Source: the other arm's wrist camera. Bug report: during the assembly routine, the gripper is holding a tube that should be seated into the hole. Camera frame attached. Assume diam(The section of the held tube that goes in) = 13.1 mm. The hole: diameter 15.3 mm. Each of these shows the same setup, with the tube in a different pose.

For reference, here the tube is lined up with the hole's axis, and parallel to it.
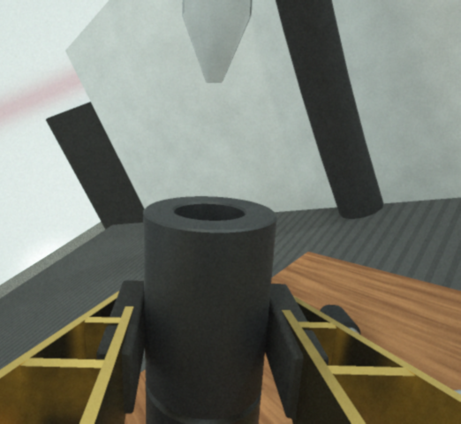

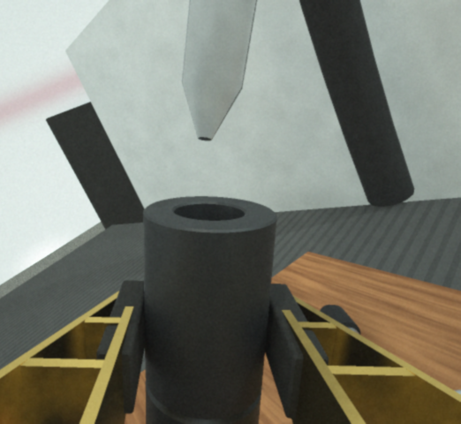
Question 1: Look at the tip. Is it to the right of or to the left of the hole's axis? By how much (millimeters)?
1.5 mm left

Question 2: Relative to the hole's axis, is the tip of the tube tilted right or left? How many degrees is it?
6° left

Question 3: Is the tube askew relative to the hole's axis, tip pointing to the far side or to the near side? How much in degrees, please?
11° to the far side

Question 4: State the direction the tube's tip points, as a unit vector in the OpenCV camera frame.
[-0.10, 0.89, 0.44]

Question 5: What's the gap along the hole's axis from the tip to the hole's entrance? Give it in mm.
14.7 mm

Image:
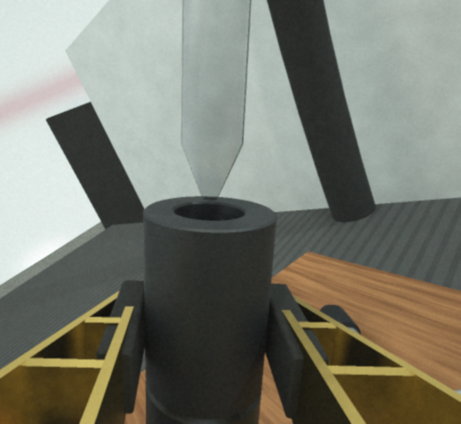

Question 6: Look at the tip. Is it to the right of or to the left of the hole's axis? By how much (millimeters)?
0.0 mm

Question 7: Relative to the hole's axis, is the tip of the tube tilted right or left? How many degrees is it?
0°

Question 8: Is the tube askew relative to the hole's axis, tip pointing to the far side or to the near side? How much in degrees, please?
0°

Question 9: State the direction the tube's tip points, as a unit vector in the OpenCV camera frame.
[-0.01, 0.97, 0.26]

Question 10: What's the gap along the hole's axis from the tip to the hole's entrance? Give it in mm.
2.4 mm

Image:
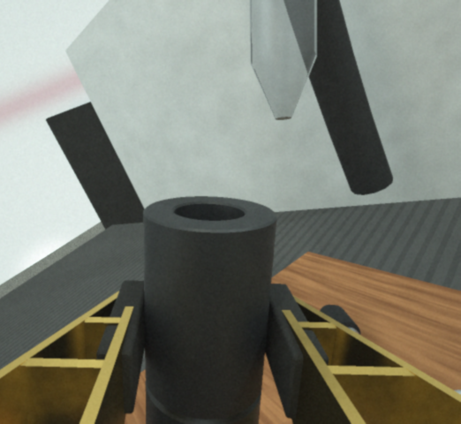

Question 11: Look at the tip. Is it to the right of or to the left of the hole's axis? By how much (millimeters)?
14.3 mm right

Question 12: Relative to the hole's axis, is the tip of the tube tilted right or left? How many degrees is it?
4° right

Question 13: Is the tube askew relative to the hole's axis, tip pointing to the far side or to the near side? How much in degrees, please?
11° to the near side

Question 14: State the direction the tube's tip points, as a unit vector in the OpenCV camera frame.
[0.03, 1.00, 0.06]

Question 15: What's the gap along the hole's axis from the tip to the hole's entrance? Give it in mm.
19.4 mm
